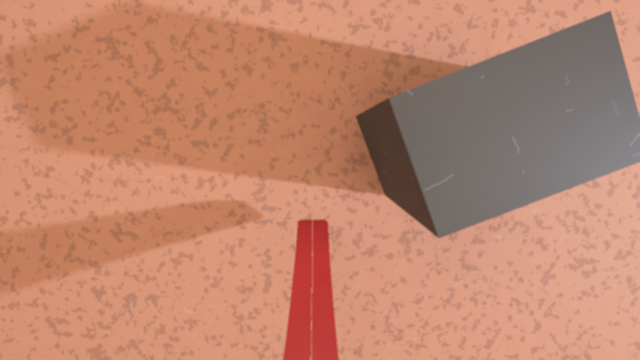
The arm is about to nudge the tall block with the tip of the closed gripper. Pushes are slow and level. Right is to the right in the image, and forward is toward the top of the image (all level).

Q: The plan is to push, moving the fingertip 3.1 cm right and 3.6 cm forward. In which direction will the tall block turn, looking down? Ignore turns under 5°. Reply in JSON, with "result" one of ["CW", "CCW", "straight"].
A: {"result": "CW"}

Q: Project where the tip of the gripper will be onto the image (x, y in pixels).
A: [398, 127]

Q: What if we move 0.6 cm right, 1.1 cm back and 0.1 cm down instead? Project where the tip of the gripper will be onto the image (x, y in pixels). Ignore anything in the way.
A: [329, 252]

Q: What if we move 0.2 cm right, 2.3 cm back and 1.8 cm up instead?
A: [319, 304]
